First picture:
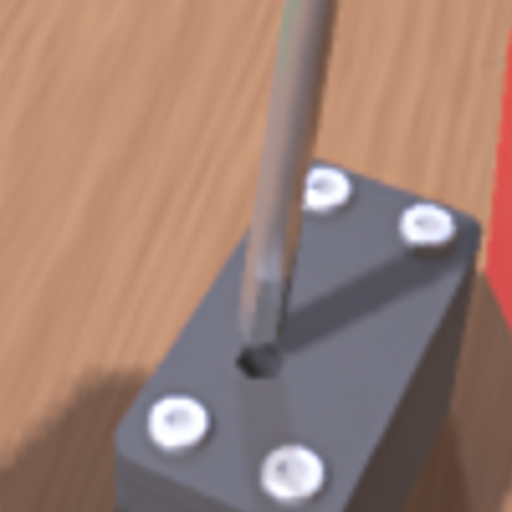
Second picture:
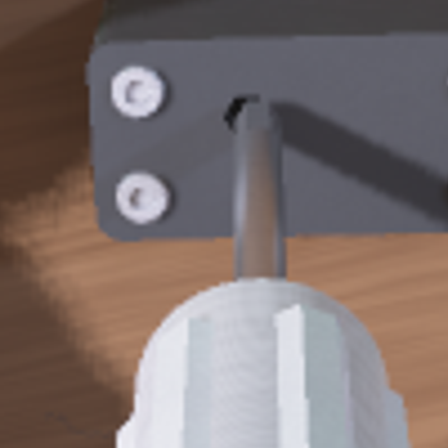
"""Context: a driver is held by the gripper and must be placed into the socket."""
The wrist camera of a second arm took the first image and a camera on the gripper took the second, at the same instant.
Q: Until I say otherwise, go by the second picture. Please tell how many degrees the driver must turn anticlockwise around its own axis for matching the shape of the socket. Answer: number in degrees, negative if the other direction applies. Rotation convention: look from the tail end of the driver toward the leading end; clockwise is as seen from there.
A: 2

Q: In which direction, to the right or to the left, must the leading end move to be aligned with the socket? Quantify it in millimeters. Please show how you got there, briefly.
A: Leading end at [258, 118], socket at [247, 116]
Gap along the axis ≈ 3.6 mm
Pushed straight in, it lands at [258, 109]
Its miss has a component of 10.9 px to the right
Scale that way ≈ 8.97 px/mm
Offset = 10.9 / 8.97 = 1.2 mm
So: left, 1.2 mm

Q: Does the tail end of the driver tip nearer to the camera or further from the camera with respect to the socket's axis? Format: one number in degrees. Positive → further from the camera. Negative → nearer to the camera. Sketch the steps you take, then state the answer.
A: Leading end at [258, 118]
50 mm back along its center line: [260, 296]
If it were straight, that would be at [257, 272]
The difference has a component of 24.2 px further from the camera
At about 10.3 px/mm, that's 24.2 / 10.3 = 2.3 mm
Its tail end leans asin(2.3 / 50) = 3° that way, so its leading end points nearer to the camera
So: 3

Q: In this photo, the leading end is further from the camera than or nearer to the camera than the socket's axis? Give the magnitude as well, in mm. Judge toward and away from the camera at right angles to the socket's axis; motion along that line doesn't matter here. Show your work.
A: The second picture: leading end at [258, 118], socket at [247, 116]
The first picture: leading end at [260, 328], socket at [260, 362]
Let g be the gap along the axis, d the offset away from the second picture's camera, and s the offset to the right in the second picture
s ≈ 1.2 mm
In the second picture it looks 0.2 mm out along the axis: 0.28 g + 0.96 d - 0.01 s = 0.2
In the first picture it looks 3.4 mm out along the axis: 0.65 g - 0.29 d + 0.7 s = 3.4
Solving: g = 3.6 mm, d = -0.8 mm
So: nearer, 0.8 mm
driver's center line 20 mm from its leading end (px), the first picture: [281, 192]
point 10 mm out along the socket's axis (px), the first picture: [265, 296]
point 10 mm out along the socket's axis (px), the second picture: [246, 142]
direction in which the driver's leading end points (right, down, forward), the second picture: [-0.01, -0.48, 0.88]
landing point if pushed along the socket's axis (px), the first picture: [258, 351]

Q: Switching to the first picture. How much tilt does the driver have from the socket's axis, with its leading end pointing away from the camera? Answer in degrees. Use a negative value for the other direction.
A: 1
